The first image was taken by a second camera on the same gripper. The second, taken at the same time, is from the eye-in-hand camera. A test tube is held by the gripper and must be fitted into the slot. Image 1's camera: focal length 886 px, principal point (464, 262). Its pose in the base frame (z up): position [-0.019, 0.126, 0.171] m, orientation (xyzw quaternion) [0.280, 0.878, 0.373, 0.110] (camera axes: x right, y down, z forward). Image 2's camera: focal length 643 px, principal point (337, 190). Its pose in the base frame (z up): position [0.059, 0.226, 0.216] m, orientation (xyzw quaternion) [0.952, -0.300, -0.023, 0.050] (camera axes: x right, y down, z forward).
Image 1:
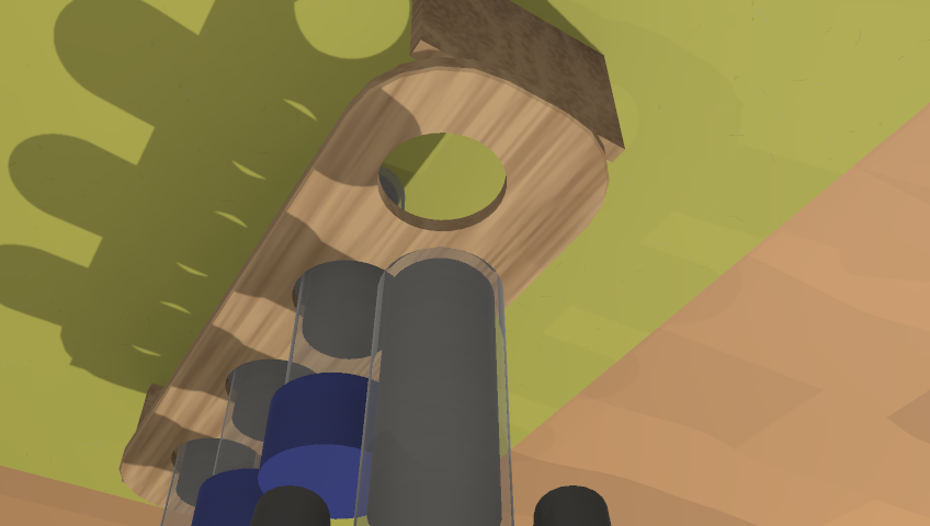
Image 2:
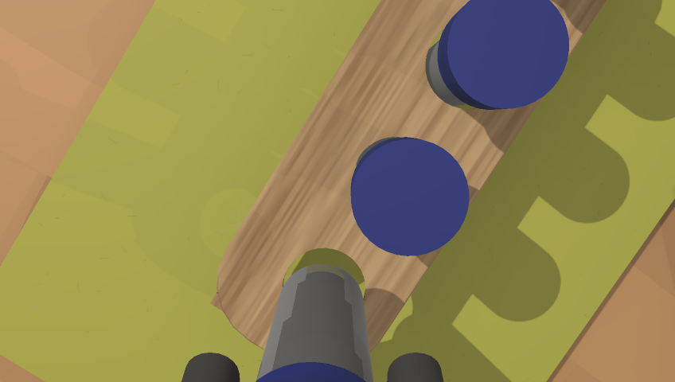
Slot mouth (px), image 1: (442, 184)
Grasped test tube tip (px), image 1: (440, 289)
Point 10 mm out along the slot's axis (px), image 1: (441, 230)
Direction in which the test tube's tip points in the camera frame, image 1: [0.00, -0.68, 0.73]
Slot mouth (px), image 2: (324, 289)
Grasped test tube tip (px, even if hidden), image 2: (321, 303)
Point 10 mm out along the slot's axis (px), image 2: (322, 301)
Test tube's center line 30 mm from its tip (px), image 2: (316, 367)
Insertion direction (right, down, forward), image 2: [0.01, -0.11, 0.99]
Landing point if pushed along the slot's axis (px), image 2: (324, 279)
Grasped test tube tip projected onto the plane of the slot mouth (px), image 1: (441, 195)
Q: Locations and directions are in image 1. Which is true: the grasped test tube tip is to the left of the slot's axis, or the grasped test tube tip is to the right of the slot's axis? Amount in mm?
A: Left, 0.1 mm
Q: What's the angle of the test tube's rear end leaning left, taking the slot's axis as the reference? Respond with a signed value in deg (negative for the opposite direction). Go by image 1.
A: 1
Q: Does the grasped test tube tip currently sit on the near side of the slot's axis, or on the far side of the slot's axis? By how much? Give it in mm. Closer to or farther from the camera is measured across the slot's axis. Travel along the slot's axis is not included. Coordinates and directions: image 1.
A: Far side, 2.2 mm
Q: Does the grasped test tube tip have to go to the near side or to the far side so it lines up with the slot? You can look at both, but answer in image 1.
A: Near side
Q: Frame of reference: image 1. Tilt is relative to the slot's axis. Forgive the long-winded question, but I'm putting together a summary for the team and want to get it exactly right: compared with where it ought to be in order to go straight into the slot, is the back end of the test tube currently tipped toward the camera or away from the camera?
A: Toward
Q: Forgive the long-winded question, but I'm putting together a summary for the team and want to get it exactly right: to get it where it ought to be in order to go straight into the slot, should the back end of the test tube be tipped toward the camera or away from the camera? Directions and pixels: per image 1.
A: Away
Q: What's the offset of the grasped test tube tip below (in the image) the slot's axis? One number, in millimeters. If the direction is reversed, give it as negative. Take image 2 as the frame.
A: -2.2
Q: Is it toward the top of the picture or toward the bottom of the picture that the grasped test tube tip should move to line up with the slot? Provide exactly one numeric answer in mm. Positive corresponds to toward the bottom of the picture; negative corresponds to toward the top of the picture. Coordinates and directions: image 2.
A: 2.2
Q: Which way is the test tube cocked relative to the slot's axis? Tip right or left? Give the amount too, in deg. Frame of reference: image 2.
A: Left, 1°
